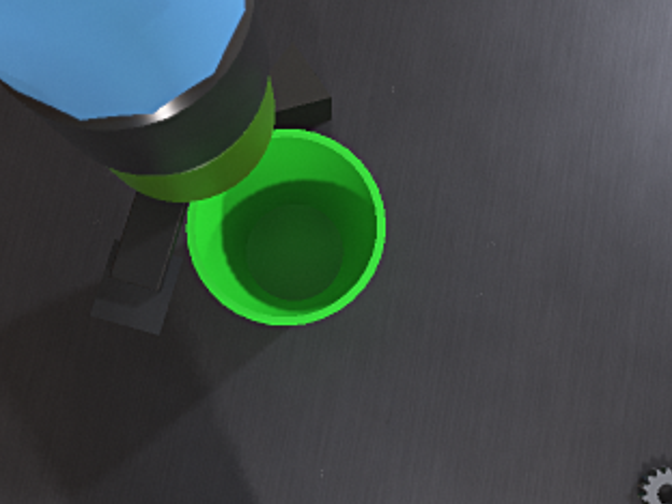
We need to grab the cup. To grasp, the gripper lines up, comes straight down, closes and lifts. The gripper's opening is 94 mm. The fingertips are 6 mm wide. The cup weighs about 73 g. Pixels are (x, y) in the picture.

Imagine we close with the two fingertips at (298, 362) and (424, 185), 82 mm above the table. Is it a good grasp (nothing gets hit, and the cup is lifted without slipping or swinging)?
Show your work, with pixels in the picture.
Way in: clear.
The fingers overlap it by 13 mm from their tips.
They meet a corner or a slope.
That's too steep for friction to hold.
Answer: No.
